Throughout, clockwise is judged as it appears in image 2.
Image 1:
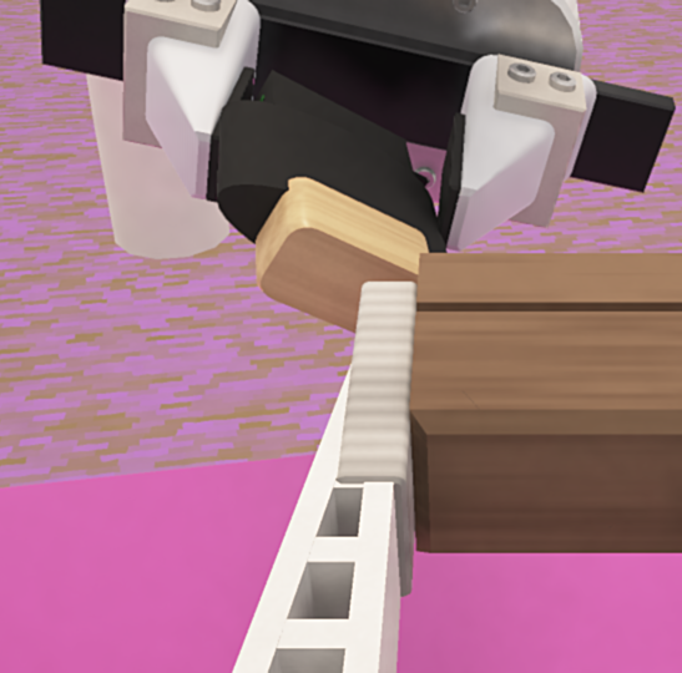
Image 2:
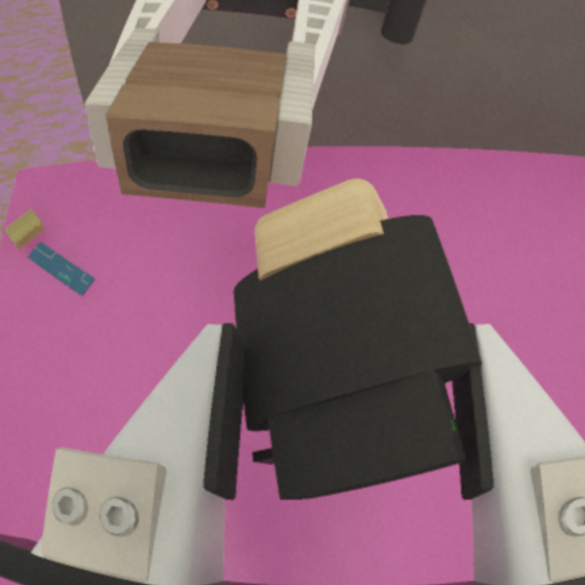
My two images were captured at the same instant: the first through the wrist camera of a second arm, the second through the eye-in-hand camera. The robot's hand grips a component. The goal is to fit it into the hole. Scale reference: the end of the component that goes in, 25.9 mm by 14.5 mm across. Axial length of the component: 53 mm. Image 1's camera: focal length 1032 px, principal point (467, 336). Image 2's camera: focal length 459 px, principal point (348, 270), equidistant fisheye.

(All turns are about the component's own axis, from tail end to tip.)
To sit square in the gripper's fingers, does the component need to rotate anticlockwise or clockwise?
Clockwise
